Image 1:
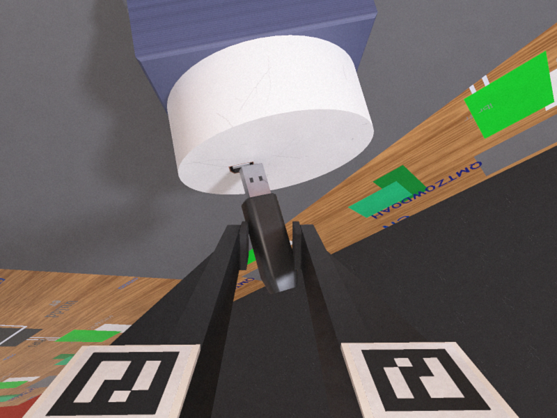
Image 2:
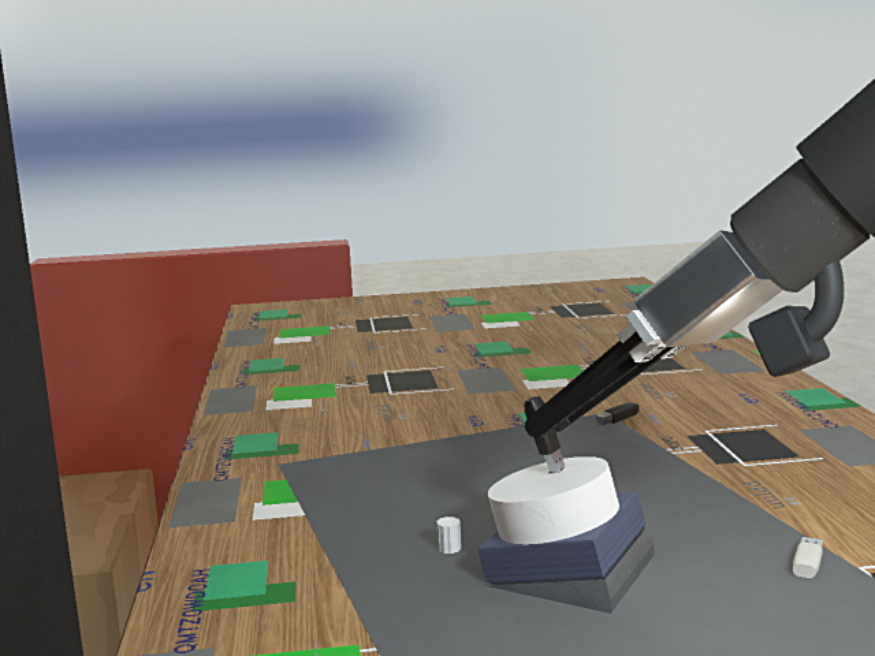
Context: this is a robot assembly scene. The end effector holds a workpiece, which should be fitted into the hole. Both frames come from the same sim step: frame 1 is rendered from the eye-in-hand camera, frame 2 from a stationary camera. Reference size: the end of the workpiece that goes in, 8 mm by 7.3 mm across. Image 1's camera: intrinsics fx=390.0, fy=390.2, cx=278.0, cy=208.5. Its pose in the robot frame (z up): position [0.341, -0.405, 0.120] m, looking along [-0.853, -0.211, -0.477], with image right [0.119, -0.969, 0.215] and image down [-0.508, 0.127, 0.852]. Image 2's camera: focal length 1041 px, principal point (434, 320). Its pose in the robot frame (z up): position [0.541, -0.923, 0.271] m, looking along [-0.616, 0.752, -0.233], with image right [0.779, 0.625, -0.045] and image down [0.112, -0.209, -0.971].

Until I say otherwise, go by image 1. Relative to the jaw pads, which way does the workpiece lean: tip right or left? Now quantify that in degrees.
Left, 15 degrees
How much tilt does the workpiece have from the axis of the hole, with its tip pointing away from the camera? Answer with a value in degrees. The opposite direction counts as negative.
-3
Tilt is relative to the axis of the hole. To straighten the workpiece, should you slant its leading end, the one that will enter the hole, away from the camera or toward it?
away
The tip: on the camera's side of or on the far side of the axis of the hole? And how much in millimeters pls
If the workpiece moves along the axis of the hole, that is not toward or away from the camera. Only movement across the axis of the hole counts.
Camera's side, 2 mm
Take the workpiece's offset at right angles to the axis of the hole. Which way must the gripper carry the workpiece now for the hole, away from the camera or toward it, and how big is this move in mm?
Away from the camera, 2 mm.
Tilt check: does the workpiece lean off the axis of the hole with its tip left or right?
Left
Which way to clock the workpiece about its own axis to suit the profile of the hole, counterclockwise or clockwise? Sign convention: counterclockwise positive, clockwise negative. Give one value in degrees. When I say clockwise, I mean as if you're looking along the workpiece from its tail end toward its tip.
17
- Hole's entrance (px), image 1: (241, 168)
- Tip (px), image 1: (249, 168)
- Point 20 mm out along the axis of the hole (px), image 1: (252, 219)
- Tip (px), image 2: (557, 469)
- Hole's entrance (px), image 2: (556, 470)
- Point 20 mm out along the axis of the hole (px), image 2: (547, 439)
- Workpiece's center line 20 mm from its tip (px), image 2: (546, 438)
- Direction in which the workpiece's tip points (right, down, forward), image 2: [0.34, 0.93, 0.12]
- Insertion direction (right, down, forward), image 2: [0.27, 0.96, 0.10]
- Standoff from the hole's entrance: 1 mm
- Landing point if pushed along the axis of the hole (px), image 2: (557, 471)
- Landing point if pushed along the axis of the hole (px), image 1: (248, 164)
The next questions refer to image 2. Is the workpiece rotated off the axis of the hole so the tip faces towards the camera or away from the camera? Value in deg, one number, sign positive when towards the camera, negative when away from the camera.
-1
